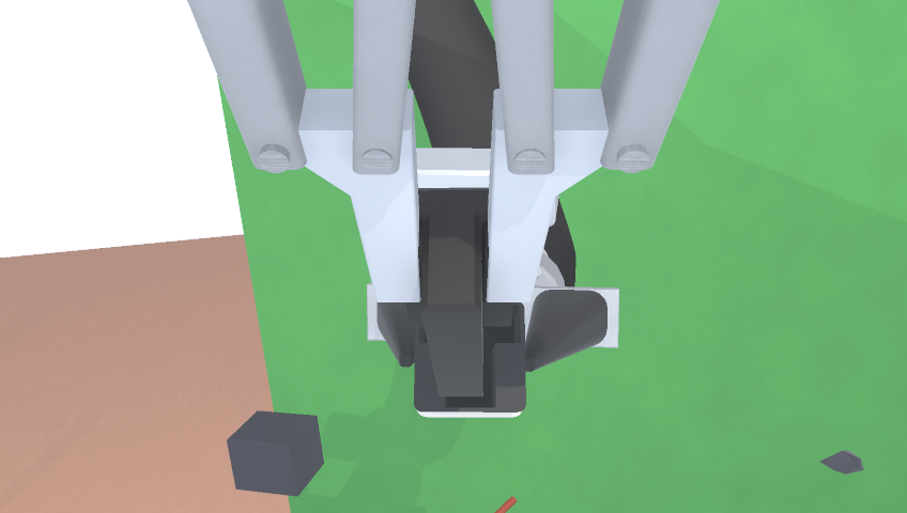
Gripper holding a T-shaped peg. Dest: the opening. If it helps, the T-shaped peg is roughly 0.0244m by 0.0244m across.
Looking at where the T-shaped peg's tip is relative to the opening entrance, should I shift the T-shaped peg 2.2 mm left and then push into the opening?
No. That move goes the wrong way. Tilt the T-shaped peg's back end 14° down in the image, pivoting on its tip. Shift the T-shaped peg 2.2 mm right. Then push it straight in.
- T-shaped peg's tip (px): (461, 348)
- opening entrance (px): (469, 355)
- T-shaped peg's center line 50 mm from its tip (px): (453, 263)
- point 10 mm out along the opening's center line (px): (470, 353)
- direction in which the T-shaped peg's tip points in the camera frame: [0.04, 0.42, 0.91]
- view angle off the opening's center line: 4°
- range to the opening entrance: 21.4 cm
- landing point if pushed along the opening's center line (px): (462, 355)
